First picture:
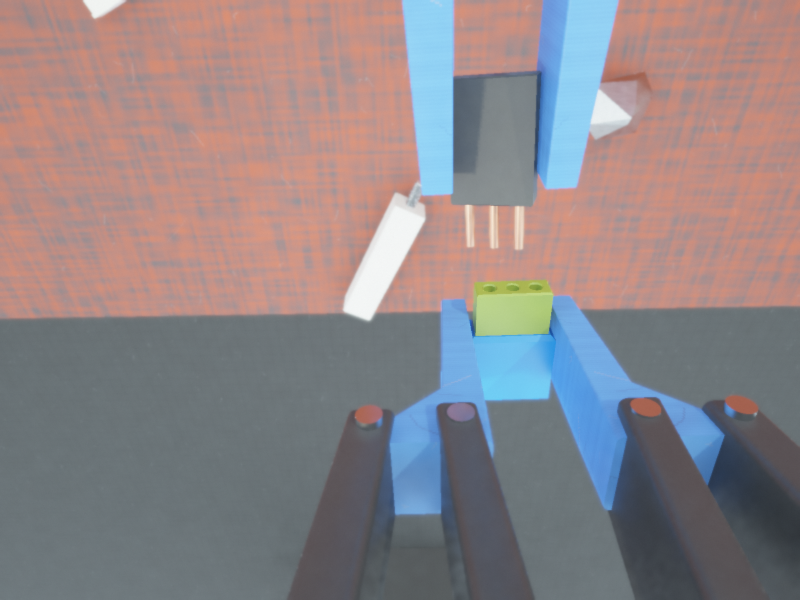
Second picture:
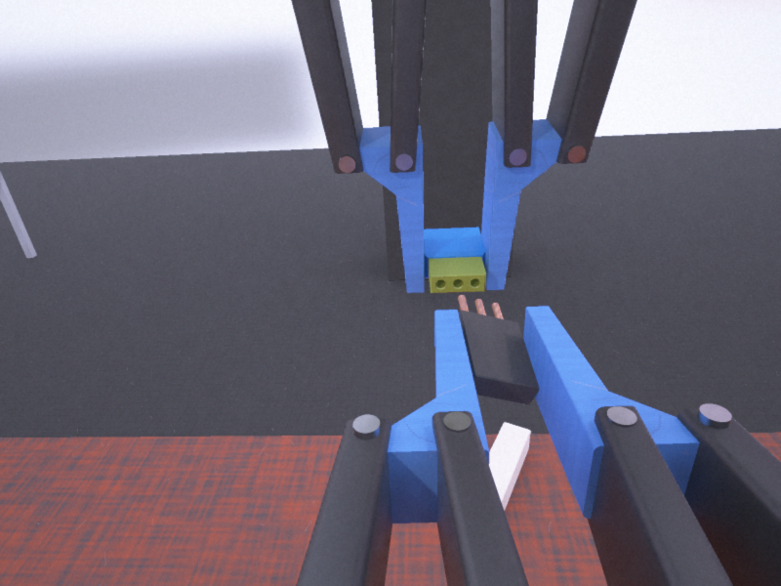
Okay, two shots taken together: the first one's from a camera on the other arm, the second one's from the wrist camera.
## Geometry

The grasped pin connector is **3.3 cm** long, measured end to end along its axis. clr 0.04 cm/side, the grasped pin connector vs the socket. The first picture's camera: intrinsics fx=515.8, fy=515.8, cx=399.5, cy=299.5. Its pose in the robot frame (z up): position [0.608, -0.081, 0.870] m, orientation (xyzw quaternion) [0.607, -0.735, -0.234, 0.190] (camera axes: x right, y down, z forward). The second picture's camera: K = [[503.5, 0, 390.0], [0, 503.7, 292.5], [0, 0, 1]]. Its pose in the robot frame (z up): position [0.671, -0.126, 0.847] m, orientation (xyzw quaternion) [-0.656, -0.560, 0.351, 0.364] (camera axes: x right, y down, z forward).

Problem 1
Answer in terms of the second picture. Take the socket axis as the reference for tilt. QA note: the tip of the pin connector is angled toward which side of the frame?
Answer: Left

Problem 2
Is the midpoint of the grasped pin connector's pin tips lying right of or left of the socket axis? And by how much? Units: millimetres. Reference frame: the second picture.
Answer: Right, 4.7 mm

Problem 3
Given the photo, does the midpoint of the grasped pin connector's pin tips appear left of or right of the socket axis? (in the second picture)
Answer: Right

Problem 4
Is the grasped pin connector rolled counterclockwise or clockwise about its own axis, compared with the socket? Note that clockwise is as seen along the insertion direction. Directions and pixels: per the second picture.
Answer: Clockwise

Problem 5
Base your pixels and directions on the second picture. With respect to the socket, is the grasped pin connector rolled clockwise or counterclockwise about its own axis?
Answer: Clockwise

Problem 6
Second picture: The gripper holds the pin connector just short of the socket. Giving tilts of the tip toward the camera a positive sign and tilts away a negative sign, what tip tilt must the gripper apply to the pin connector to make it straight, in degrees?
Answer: -5°

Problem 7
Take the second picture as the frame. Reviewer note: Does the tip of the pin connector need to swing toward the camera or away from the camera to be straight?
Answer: The tip needs to swing 5° away from the camera.

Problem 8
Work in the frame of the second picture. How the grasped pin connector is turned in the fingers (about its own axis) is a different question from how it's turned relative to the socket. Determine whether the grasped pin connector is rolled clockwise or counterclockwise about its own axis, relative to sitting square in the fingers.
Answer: Clockwise
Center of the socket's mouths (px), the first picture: [512, 287]
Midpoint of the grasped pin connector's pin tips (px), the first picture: [494, 246]
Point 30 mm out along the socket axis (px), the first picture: [523, 152]
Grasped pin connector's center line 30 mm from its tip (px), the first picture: [493, 94]
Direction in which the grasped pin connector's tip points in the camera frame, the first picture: [0.09, 0.88, 0.46]
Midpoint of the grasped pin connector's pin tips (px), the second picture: [478, 301]
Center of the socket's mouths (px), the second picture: [458, 284]
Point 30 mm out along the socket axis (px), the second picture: [469, 346]
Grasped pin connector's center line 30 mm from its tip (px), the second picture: [500, 380]
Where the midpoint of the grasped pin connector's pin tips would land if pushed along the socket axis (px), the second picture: [473, 282]
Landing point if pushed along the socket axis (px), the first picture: [491, 288]
